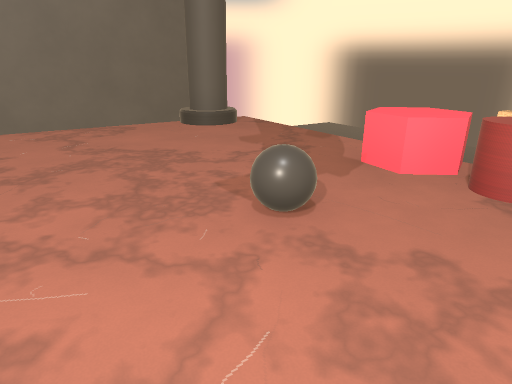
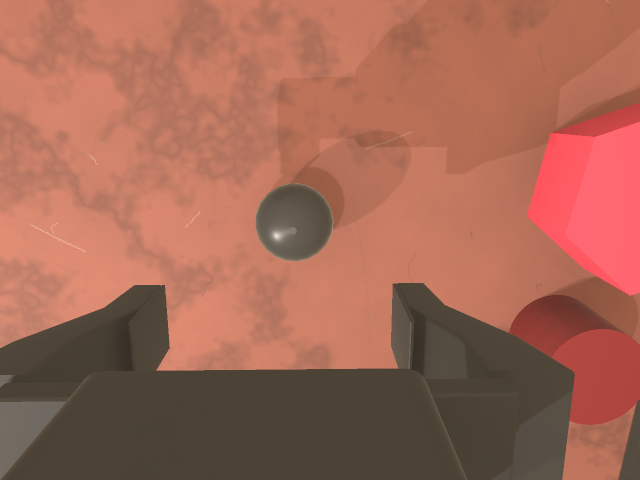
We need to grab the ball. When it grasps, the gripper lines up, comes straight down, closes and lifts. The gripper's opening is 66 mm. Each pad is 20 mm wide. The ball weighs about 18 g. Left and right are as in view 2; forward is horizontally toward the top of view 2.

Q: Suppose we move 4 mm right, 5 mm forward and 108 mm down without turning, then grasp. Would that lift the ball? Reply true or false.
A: true

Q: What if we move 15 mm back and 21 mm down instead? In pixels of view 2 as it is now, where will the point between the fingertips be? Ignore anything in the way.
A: (284, 334)

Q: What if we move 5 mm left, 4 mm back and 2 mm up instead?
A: (262, 331)

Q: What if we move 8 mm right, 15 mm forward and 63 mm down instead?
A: (309, 221)
